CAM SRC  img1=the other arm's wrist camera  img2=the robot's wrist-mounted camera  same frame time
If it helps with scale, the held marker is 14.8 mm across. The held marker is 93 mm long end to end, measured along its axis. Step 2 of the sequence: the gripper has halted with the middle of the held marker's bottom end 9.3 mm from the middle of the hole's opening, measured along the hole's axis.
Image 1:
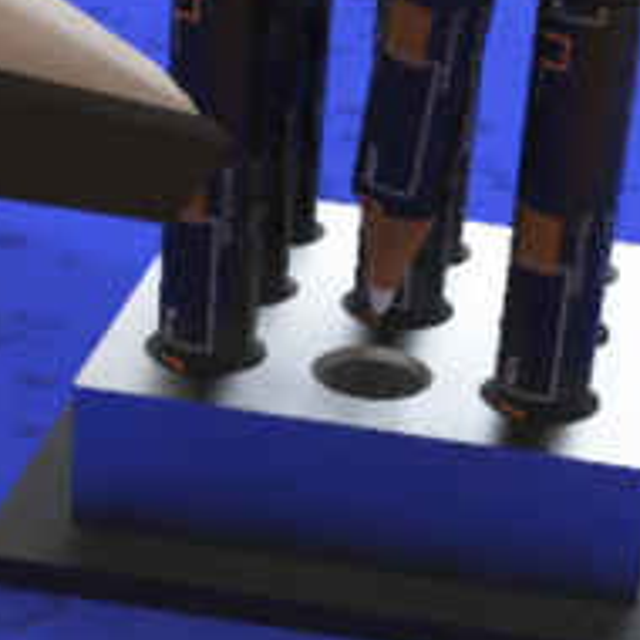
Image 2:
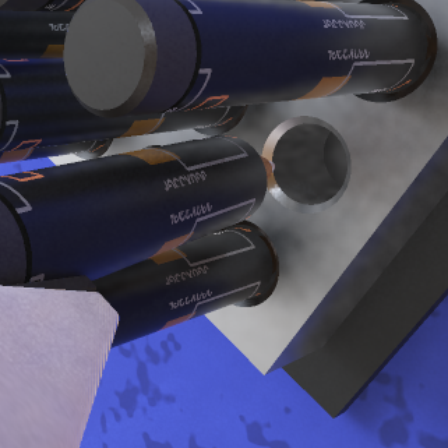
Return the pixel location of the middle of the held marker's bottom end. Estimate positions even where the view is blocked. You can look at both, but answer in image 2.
(271, 166)
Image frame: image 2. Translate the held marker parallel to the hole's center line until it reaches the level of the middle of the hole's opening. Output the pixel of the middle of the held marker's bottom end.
(297, 161)
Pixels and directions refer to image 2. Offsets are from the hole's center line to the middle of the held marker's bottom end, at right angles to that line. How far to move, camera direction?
1.2 mm toward the camera.
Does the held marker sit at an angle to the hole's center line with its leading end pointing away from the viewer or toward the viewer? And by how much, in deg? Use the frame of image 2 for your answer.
Away, 10°
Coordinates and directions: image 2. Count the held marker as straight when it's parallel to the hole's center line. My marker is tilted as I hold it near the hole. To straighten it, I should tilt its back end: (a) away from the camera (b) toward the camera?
a
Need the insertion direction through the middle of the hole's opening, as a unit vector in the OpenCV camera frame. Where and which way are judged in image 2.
[0.74, -0.14, 0.65]
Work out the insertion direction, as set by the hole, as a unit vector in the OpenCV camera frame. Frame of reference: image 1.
[-0.10, 0.89, 0.45]
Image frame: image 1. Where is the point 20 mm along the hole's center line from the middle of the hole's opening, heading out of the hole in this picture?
(383, 250)
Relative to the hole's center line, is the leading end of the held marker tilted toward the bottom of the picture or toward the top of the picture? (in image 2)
Up
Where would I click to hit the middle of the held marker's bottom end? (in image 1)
(377, 312)
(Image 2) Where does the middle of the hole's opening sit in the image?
(304, 165)
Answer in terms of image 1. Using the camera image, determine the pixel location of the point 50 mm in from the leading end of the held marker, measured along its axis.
(437, 10)
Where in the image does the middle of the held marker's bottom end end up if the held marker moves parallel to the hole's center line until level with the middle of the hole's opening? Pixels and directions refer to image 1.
(372, 368)
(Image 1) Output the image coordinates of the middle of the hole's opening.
(372, 372)
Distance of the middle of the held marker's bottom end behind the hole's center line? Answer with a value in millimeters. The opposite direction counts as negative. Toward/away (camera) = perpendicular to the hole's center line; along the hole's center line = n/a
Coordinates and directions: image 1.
1.6
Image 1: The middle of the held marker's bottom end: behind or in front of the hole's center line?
Behind
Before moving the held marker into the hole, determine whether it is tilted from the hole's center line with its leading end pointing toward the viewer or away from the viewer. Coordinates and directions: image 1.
Away
